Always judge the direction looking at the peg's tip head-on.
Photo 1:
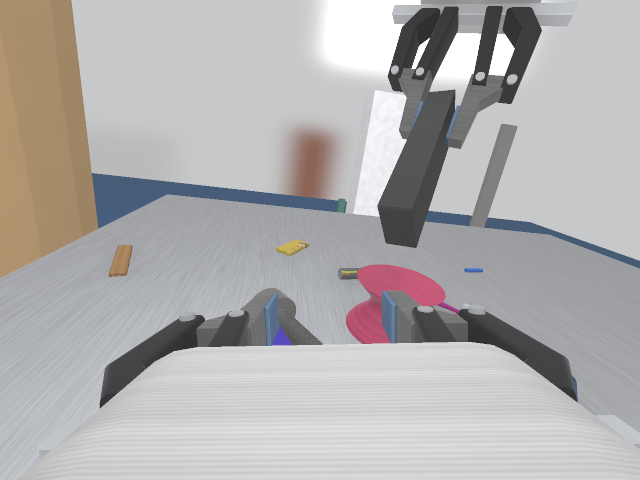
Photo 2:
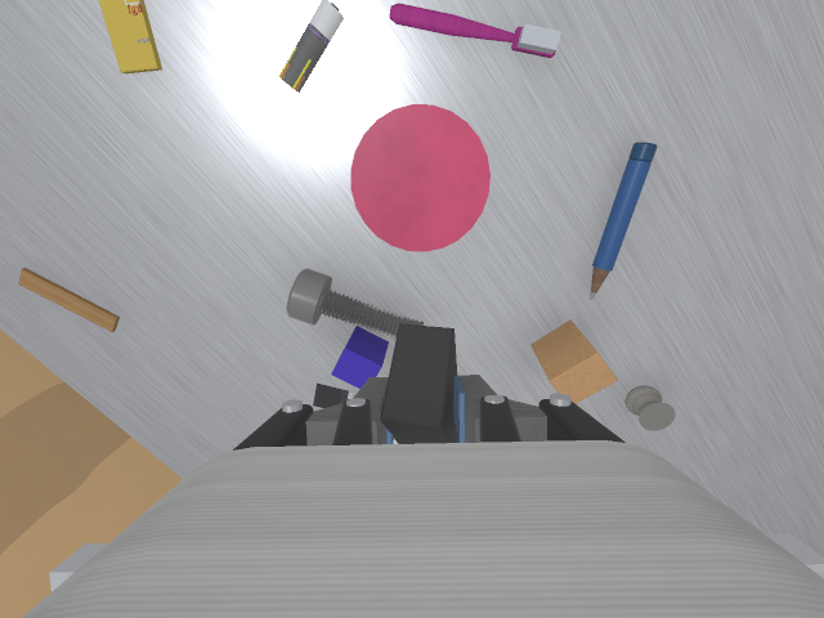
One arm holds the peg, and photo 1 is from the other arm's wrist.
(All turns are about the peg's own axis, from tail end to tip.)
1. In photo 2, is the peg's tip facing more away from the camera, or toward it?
Away
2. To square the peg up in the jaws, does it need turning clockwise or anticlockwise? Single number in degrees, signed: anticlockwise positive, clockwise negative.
-10
